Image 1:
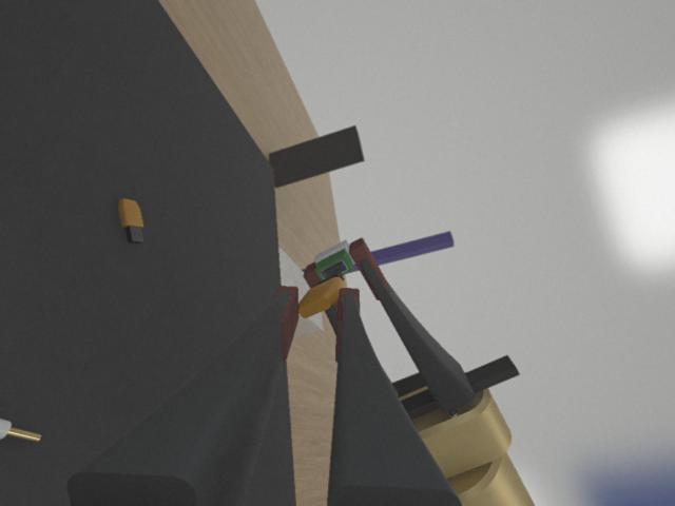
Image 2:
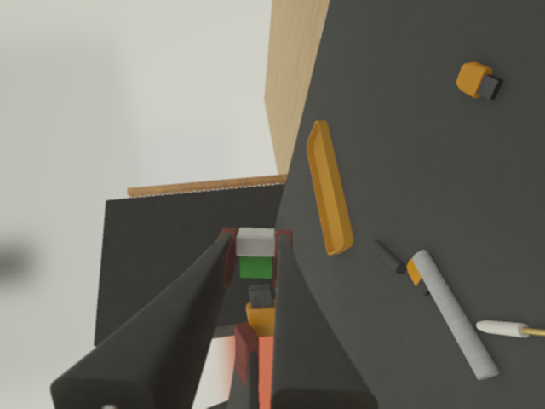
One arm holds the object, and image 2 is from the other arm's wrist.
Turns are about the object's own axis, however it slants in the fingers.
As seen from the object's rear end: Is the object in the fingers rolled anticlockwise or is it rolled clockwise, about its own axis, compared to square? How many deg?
anticlockwise, 30.1°
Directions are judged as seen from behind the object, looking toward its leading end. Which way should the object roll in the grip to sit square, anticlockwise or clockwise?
clockwise
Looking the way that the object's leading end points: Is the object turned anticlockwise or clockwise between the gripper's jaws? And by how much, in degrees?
anticlockwise, 30.1°
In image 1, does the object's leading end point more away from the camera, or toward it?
away
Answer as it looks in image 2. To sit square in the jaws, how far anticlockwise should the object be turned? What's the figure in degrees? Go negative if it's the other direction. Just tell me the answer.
30.1
